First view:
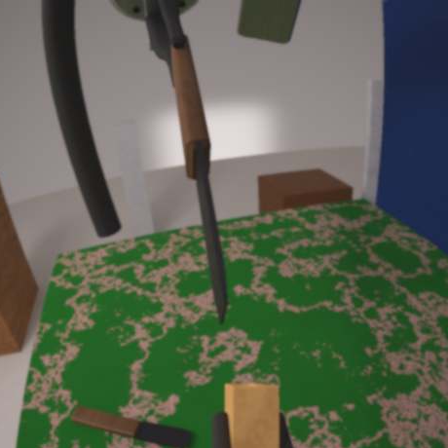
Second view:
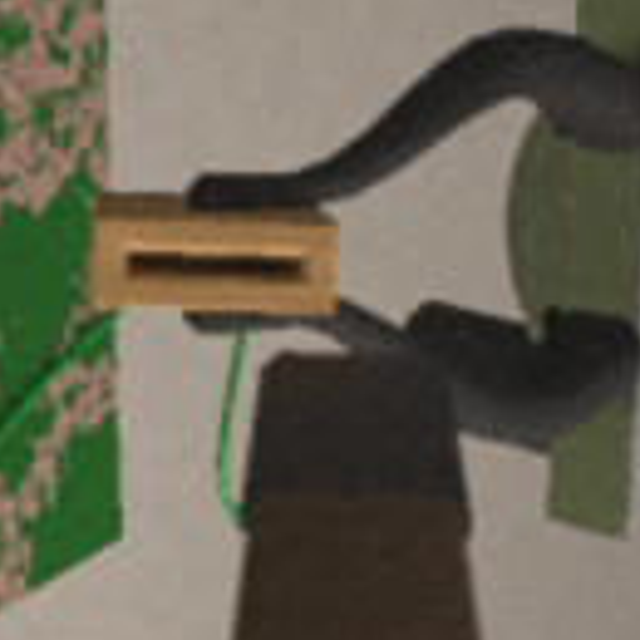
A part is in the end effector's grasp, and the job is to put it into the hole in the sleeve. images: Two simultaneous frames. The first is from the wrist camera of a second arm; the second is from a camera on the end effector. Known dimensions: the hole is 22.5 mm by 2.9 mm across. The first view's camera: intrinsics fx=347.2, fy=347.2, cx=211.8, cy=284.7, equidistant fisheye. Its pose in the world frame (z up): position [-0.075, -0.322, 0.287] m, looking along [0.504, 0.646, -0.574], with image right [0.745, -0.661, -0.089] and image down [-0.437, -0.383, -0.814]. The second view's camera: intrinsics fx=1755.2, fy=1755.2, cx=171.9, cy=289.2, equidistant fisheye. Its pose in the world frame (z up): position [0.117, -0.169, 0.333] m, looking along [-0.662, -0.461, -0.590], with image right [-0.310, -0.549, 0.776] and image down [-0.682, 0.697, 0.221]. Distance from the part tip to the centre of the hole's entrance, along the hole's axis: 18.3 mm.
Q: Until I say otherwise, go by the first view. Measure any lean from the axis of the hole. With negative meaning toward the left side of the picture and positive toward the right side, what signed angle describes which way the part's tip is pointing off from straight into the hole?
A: +9°
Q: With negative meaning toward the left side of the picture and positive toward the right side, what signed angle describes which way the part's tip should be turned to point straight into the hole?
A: -9°
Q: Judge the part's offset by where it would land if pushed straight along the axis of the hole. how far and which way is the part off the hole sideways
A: 6.4 mm left
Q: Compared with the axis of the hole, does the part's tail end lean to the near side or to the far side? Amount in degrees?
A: far side, 6°
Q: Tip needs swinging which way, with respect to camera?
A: Away from the camera.
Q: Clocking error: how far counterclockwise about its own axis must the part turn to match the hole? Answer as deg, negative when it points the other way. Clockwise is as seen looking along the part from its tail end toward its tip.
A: -1
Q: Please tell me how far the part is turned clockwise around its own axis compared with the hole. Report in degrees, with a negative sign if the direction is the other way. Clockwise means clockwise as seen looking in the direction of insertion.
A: -1
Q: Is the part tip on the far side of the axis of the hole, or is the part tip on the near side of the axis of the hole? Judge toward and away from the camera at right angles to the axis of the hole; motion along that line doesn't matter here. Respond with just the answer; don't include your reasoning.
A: near side
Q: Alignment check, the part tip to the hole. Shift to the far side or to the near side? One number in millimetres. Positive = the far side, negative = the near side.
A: 16.3
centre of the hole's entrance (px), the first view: (248, 384)
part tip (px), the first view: (223, 315)
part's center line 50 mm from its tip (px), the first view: (199, 165)
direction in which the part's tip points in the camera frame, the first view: [0.14, 0.92, -0.36]
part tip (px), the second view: (353, 356)
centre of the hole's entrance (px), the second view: (215, 265)
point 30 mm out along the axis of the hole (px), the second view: (230, 300)
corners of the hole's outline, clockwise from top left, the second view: (126, 251), (304, 256), (303, 279), (125, 273)
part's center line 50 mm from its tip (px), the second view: (355, 525)
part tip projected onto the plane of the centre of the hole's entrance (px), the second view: (334, 330)
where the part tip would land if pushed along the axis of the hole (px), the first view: (224, 386)
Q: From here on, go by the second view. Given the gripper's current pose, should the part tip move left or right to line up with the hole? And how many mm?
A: left, 15.3 mm
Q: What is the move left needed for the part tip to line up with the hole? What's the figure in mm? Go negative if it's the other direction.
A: 15.3
